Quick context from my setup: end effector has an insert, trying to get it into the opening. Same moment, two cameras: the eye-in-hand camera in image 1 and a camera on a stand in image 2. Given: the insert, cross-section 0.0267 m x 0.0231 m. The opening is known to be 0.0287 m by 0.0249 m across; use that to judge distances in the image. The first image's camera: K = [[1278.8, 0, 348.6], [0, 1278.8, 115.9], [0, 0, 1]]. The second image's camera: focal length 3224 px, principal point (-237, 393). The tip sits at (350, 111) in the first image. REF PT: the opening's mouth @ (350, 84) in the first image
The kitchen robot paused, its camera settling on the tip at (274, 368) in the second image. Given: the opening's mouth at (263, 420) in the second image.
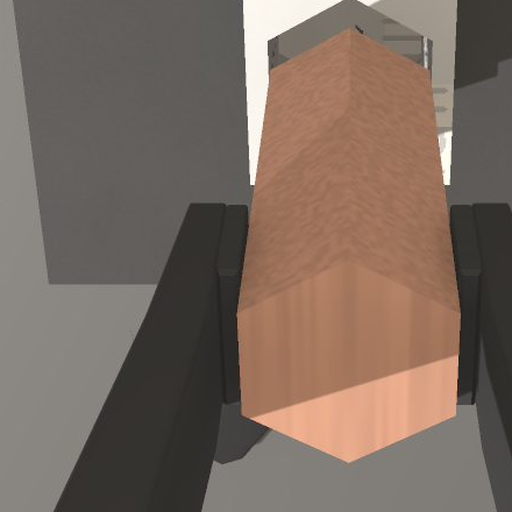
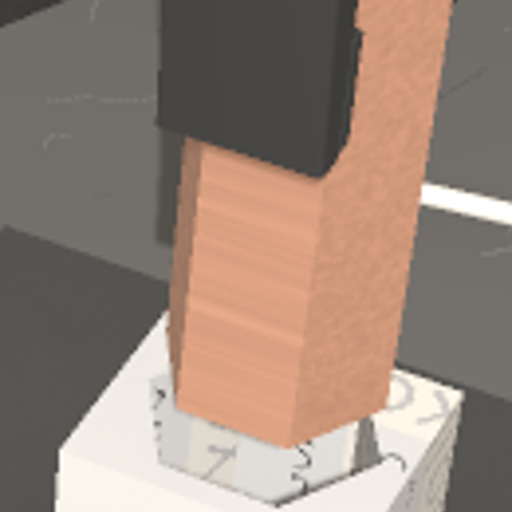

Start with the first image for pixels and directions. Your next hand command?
It's lined up and straight, so push it straight in.
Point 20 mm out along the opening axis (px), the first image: (350, 145)
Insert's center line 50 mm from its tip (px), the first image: (349, 310)
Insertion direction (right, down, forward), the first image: [0.00, -0.45, 0.89]
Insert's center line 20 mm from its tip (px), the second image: (292, 228)
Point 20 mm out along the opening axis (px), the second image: (280, 284)
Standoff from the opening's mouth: 8.1 mm
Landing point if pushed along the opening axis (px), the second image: (268, 422)
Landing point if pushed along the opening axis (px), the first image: (350, 87)
